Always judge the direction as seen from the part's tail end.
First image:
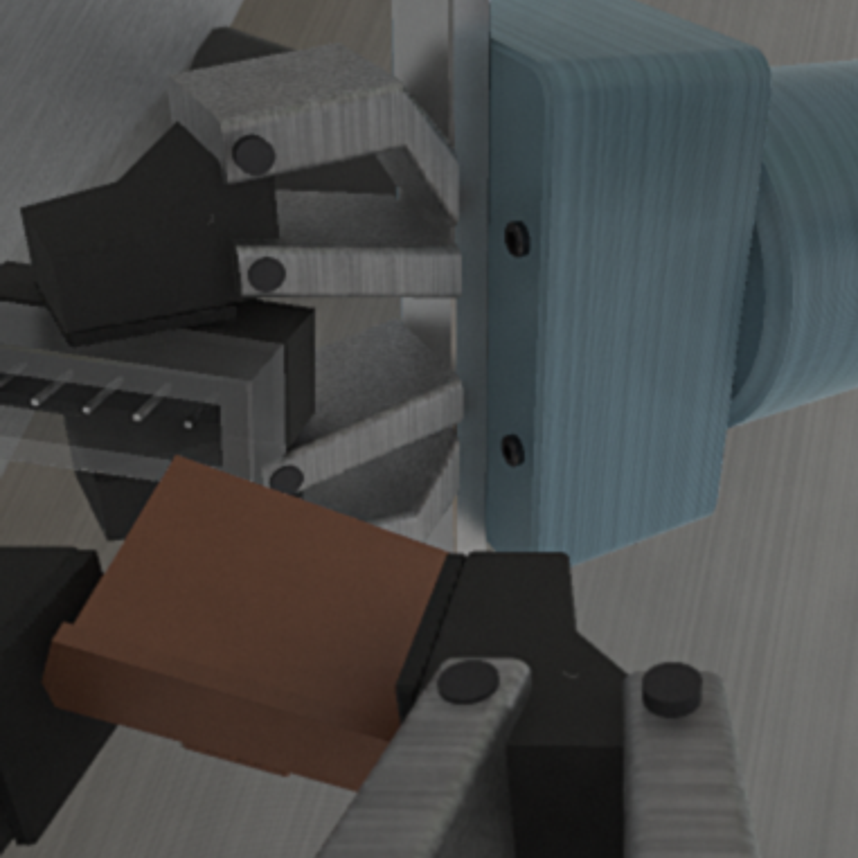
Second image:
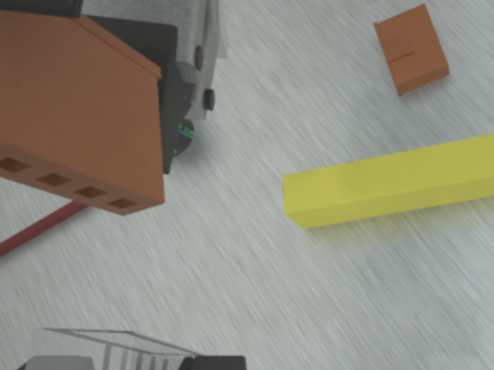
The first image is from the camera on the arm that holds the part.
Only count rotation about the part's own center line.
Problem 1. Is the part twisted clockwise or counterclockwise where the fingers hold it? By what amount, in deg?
clockwise, 27 degrees
